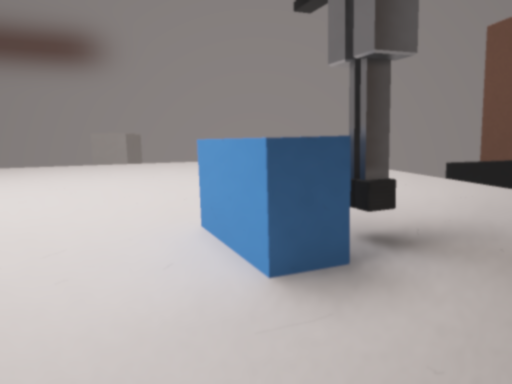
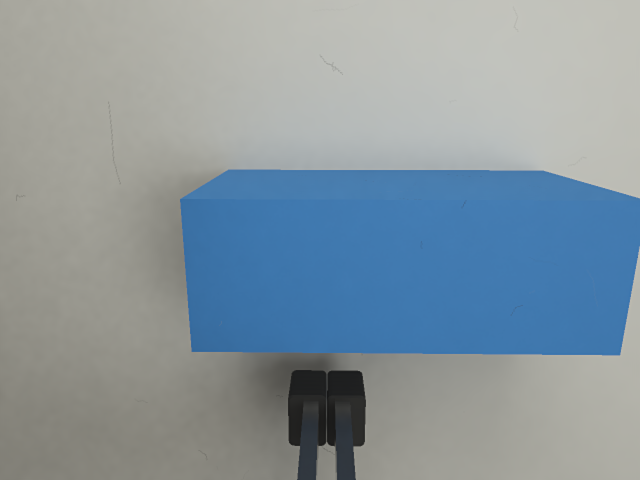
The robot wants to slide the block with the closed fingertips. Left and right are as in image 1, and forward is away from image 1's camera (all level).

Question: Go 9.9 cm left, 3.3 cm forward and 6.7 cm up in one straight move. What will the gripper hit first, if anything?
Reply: The block
